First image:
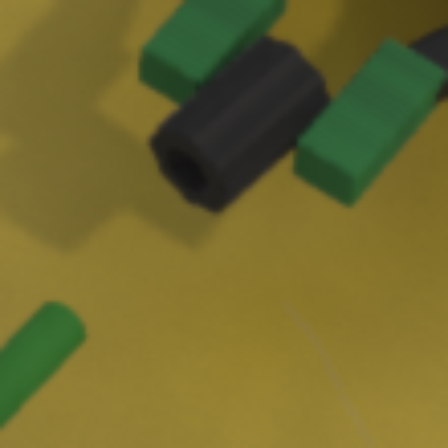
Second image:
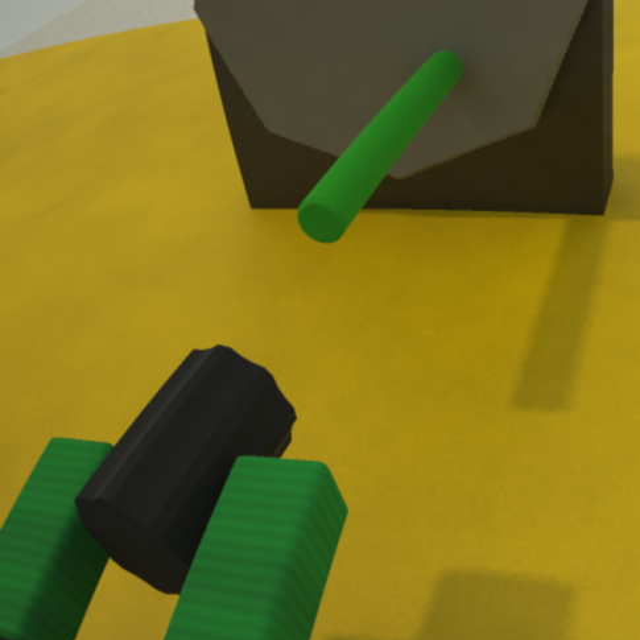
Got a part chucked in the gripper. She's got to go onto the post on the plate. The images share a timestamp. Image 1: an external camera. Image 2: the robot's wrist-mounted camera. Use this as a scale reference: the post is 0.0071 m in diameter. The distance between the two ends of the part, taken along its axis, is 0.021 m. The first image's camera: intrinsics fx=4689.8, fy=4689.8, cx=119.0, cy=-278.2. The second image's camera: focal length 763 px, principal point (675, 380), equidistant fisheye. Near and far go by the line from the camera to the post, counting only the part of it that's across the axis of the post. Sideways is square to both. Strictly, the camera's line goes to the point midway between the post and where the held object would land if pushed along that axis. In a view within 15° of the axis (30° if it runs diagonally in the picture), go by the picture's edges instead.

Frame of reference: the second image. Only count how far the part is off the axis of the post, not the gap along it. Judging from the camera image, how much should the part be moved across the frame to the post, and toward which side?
3.7 mm toward the left
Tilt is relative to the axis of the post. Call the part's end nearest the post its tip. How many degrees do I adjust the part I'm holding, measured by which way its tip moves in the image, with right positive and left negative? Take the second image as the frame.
-5.6°
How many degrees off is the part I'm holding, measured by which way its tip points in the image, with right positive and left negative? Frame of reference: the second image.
5.6°
